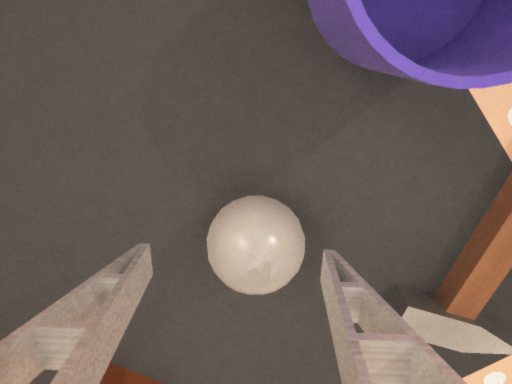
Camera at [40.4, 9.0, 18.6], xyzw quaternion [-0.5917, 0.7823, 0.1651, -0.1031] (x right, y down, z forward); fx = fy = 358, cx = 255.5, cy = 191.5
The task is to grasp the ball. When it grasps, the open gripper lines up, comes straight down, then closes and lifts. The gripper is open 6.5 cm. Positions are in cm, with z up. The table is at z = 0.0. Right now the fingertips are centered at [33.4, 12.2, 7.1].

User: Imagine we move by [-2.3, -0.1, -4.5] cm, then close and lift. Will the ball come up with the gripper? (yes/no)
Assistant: yes
